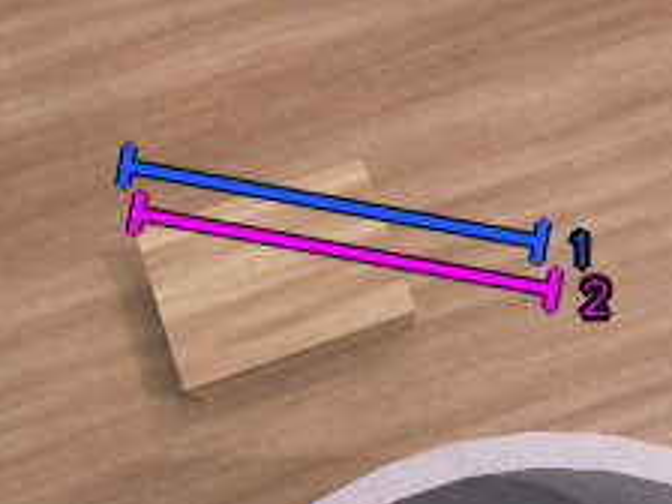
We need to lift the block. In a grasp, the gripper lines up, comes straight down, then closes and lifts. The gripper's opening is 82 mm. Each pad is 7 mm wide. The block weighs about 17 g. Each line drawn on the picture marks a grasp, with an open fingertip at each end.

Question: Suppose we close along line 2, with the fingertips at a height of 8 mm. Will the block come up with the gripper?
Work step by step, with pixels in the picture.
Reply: Open fingertips: [136, 213] and [552, 289]
Way in: clear.
The fingers overlap it by 14 mm from their tips.
They meet a corner or a slope.
That's too steep for friction to hold.
Answer: No
